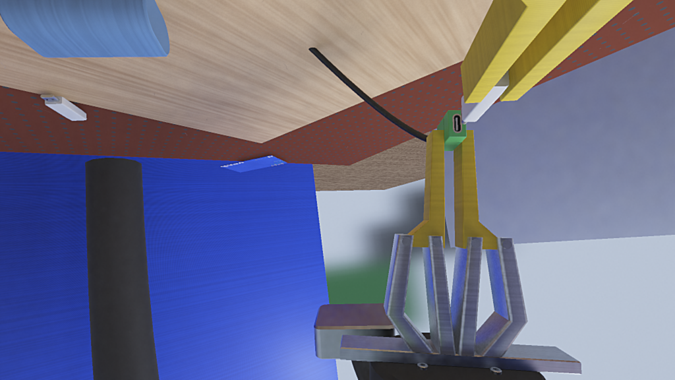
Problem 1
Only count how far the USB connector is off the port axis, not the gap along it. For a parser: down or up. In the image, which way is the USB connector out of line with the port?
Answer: down
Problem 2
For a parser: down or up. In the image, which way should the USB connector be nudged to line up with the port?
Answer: up
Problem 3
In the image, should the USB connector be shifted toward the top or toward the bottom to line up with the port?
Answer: Toward the top
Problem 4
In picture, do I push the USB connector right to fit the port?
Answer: Yes
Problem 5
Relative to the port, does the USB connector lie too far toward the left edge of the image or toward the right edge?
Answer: It lies too far toward the left edge.
